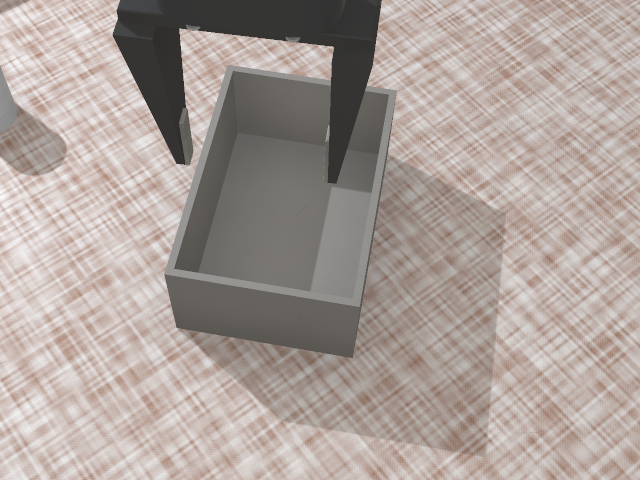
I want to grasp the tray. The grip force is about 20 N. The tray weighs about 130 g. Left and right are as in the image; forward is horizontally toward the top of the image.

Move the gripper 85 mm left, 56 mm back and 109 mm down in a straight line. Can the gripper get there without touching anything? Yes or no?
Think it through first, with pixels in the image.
Path of the gripper's tip: (258, 166) to (89, 385)
Height above the table: 138 mm to 29 mm
Nothing is in the way.
Answer: Yes
